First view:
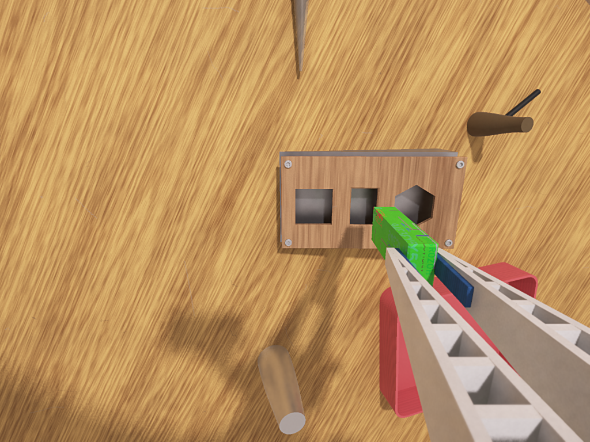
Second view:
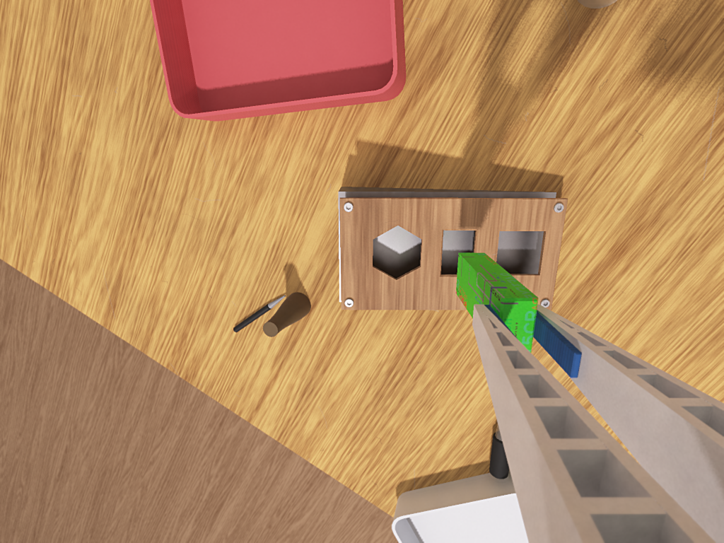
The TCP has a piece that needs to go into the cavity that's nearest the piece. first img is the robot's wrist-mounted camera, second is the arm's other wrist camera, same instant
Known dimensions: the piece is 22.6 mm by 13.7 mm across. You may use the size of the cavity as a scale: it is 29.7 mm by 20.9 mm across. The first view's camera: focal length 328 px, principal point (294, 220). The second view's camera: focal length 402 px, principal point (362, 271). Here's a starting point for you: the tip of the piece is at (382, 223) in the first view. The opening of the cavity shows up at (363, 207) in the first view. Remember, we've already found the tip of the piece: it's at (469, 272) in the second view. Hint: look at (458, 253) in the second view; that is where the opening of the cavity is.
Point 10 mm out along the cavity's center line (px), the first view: (366, 210)
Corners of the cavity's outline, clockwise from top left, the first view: (351, 188), (378, 188), (375, 225), (349, 225)
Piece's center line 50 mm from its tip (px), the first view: (407, 251)
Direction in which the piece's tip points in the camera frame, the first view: [0.00, -0.29, 0.96]
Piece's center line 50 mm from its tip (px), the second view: (499, 307)
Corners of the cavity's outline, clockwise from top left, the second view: (443, 230), (476, 230), (473, 275), (441, 275)
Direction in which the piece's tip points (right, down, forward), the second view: [0.00, -0.29, 0.96]
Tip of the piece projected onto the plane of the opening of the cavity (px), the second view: (452, 253)
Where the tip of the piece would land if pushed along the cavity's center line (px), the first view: (368, 207)
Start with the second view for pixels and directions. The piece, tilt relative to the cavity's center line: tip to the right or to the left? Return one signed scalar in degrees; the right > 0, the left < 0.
0
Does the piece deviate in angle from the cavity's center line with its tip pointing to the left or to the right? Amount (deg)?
0 deg
